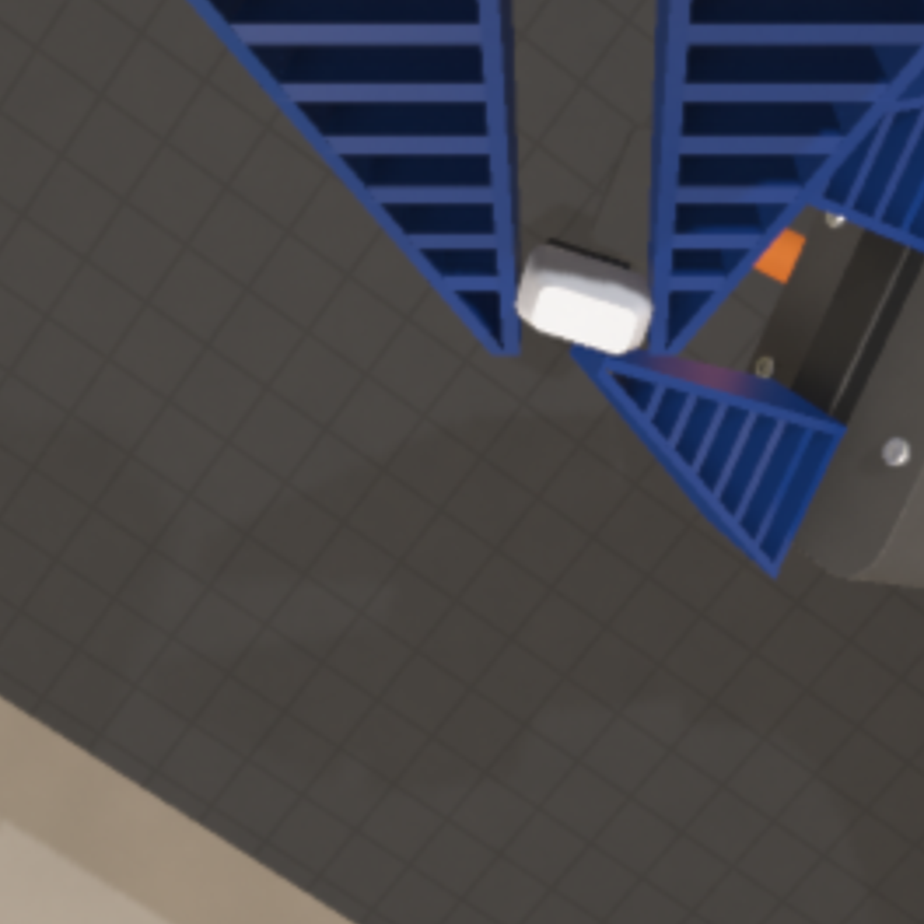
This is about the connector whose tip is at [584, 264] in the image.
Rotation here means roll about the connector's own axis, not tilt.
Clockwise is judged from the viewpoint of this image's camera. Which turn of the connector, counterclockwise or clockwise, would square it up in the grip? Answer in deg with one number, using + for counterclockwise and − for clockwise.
18

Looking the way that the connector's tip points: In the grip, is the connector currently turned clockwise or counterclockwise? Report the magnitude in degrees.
clockwise, 18°

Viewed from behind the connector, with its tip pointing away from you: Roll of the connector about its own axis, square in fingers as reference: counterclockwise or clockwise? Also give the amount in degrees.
clockwise, 18°

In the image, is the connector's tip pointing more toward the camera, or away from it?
away
